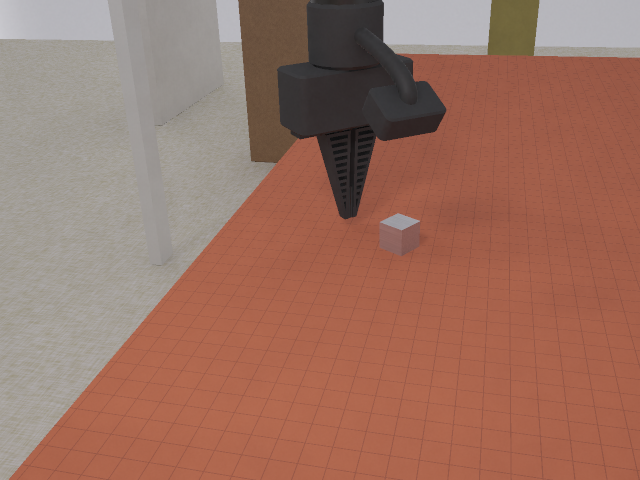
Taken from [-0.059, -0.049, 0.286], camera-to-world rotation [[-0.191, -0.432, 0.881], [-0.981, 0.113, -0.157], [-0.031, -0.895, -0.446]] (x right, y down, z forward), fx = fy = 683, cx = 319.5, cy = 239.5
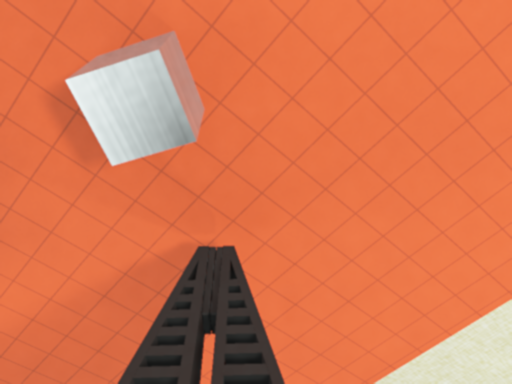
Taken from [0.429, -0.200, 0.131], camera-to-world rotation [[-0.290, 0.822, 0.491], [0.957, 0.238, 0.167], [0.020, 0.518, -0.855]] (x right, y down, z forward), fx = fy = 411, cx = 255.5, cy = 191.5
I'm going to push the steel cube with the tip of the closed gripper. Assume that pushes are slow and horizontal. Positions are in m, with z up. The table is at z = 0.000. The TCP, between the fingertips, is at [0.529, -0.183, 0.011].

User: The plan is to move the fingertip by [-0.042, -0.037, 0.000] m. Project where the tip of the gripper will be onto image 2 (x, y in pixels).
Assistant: [135, 130]

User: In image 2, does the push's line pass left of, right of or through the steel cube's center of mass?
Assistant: Left of it

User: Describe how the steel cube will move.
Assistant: It slides, and turns clockwise by about 15° (seen from above).
